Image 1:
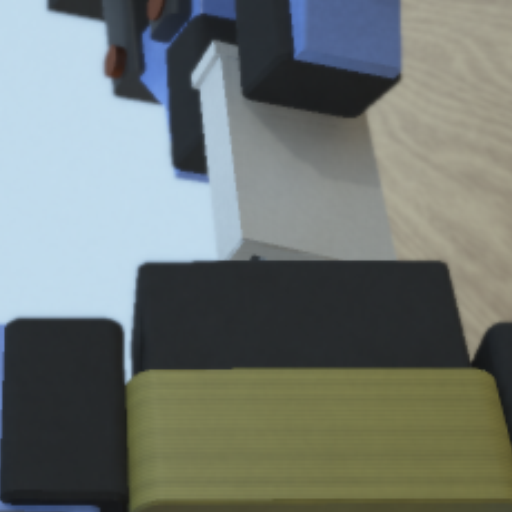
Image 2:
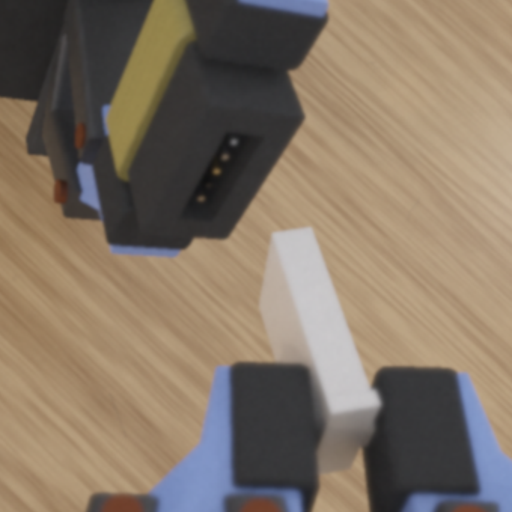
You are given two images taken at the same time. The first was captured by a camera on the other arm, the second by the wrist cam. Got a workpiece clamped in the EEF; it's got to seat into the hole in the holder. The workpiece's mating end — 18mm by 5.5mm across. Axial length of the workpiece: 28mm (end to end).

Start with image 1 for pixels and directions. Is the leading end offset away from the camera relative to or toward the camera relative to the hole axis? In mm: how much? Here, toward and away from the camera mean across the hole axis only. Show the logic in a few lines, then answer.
Image 1: leading end at (309, 272), hole at (282, 306)
Image 2: leading end at (283, 267), hole at (219, 179)
Let g be the gap along the axis, d the offset away from image 1's camera, and s the offset to the right in image 1
s ≈ 3.0 mm
In image 1 it looks 3.1 mm out along the axis: 0.83 g - 0.56 d + 0.01 s = 3.1
In image 2 it looks 14.6 mm out along the axis: 0.78 g + 0.46 d + 0.42 s = 14.6
Solving: g = 10.9 mm, d = 10.6 mm
So: Away, 10.6 mm
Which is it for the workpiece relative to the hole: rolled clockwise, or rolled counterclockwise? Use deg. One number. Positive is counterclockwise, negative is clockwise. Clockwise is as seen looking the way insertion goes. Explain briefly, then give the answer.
Across its leading end, its midline runs from (230, 255) to (385, 289)
Matched to the hole, that would run from (221, 272) to (396, 272)
So it's rolled about 20° counterclockwise
So: 20
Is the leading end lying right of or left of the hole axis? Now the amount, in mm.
Right, 3.0 mm
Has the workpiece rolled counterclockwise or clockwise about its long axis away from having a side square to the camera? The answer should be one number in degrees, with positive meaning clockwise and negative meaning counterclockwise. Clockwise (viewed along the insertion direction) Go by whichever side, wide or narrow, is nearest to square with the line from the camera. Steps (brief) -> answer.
Across its leading end, its midline runs from (230, 255) to (385, 289)
Square to the camera, that would run from (222, 284) to (398, 260)
So it's rolled about 33° counterclockwise
So: -33
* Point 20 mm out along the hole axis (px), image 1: (259, 142)
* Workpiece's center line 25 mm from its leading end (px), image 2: (335, 423)
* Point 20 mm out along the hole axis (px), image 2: (254, 295)
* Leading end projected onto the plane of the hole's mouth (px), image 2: (263, 208)
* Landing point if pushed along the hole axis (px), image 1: (323, 362)
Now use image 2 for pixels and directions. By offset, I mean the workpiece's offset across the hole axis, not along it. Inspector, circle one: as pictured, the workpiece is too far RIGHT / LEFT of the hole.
Right
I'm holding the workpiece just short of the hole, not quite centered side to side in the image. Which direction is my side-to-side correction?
Leftward.
